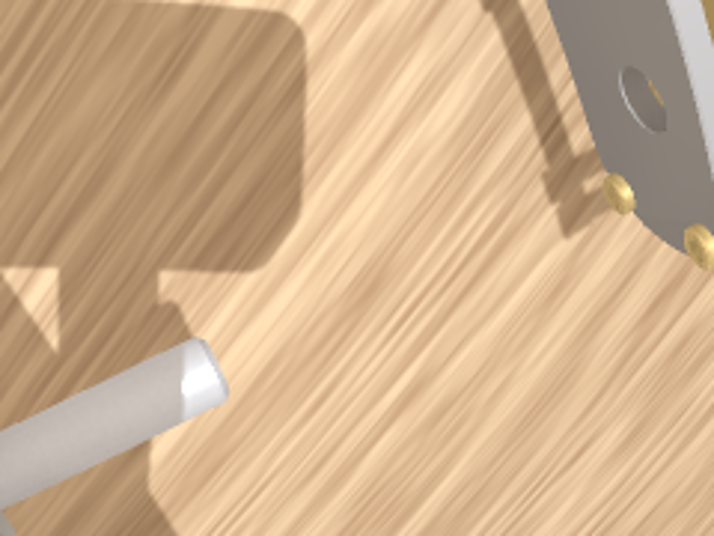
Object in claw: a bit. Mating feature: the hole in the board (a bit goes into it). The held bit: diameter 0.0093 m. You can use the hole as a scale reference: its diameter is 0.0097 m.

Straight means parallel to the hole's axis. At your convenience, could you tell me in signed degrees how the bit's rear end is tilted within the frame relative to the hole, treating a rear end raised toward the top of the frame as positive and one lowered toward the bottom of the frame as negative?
+3.5°
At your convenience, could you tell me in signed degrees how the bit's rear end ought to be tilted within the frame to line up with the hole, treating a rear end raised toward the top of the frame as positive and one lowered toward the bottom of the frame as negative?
-3.5°
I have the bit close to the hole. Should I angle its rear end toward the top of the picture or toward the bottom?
Bottom
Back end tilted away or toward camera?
toward
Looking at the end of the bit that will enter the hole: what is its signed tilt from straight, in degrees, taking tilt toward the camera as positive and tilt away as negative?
-5.3°
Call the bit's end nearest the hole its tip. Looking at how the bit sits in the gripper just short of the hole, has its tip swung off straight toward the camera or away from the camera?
Its tip has swung 5.3° away from the camera.
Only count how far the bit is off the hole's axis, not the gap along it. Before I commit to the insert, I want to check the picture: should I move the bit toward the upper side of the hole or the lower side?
Move it toward the upper side in the picture.
